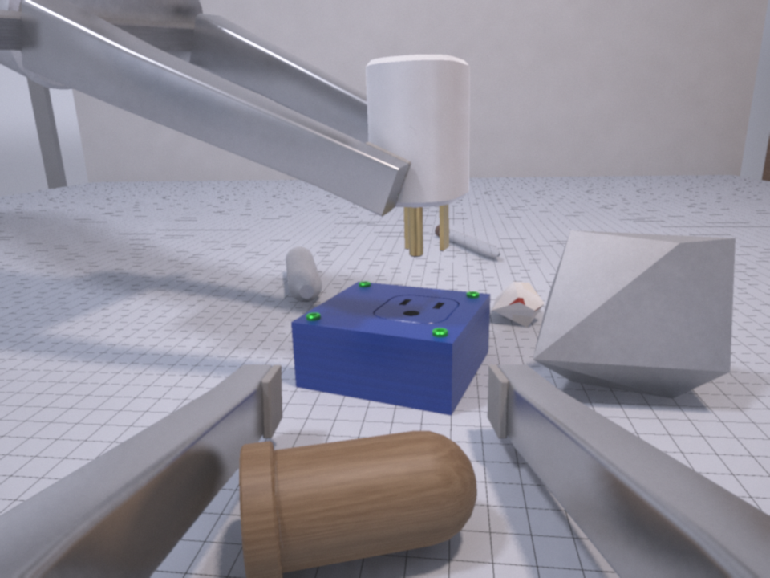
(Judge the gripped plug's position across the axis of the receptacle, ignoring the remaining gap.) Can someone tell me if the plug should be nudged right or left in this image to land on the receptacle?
It should be nudged left.
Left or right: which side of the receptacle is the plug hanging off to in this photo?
right
